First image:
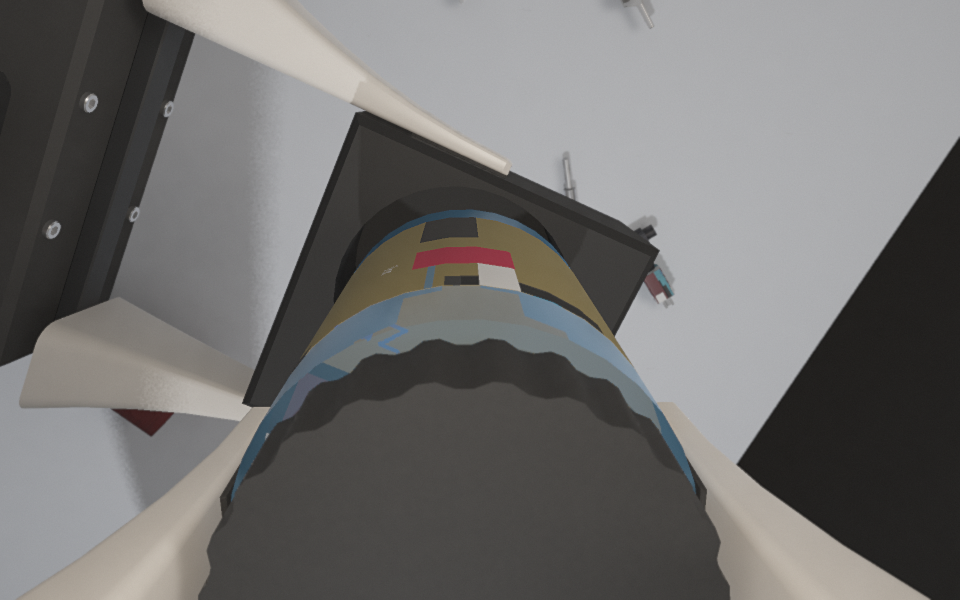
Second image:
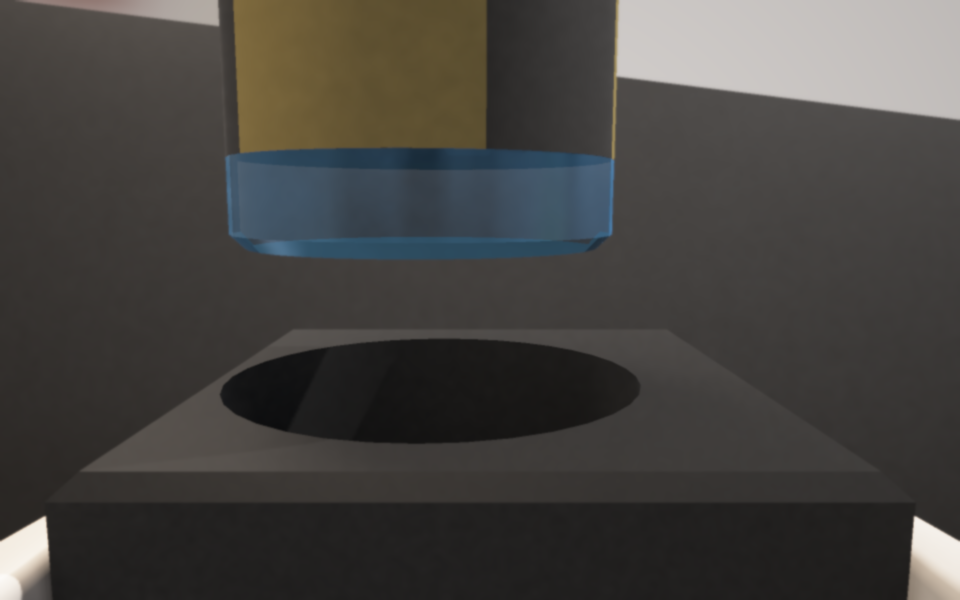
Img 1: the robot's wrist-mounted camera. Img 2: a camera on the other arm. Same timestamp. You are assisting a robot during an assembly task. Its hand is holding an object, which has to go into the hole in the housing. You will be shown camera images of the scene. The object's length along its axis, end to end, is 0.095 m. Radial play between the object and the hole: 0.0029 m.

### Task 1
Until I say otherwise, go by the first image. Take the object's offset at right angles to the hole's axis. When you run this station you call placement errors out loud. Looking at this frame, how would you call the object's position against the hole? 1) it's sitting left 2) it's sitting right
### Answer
2
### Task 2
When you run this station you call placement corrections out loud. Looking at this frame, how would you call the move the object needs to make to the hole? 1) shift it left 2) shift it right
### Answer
1
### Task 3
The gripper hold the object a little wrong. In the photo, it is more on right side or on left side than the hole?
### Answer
Right side
